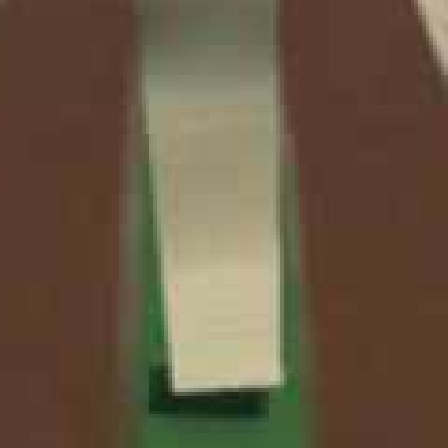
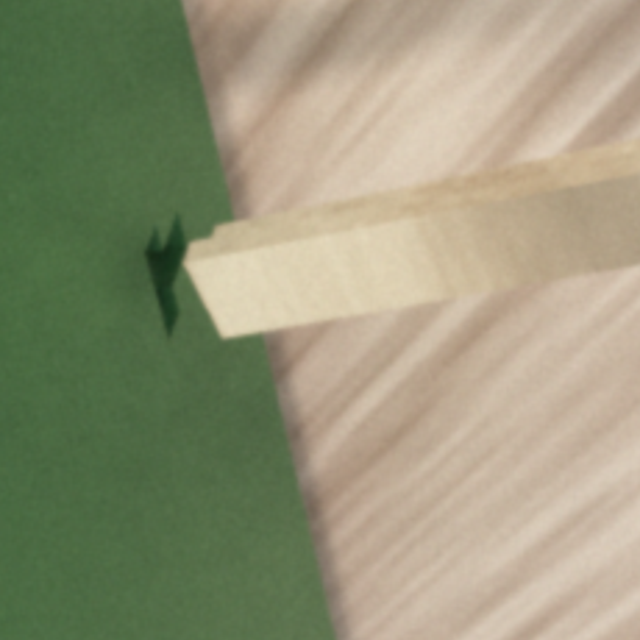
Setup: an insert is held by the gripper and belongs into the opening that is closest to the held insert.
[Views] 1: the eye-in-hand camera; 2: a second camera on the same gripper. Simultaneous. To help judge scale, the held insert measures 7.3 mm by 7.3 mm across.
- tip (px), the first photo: (225, 335)
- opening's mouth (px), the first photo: (207, 357)
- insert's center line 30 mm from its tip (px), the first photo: (211, 94)
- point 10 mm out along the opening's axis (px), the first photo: (231, 289)
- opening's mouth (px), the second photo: (170, 262)
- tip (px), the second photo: (213, 269)
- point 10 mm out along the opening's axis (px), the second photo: (299, 260)
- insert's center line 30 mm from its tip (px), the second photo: (616, 190)
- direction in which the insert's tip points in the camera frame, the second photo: [-0.87, 0.24, 0.42]
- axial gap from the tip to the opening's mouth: 0.32 cm
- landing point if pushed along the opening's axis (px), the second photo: (172, 269)
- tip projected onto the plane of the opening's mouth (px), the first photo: (217, 357)
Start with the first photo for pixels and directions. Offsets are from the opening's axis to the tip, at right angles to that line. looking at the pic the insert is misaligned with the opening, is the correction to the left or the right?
to the left
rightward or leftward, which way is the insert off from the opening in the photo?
rightward
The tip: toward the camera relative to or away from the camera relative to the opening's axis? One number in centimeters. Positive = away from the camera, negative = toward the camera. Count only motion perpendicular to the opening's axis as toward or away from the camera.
+0.03
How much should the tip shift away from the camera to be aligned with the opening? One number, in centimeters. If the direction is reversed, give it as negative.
-0.03
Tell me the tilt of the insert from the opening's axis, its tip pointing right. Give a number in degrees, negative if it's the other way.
+11
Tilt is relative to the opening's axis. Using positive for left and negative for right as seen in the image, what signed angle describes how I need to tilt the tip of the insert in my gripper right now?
11°
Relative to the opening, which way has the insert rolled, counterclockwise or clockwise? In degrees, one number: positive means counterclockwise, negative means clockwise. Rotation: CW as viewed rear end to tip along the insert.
+1
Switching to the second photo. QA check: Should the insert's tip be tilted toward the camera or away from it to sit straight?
The tip should be tilted 7° toward the camera.
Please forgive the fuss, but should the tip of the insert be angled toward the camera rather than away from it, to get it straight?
Yes
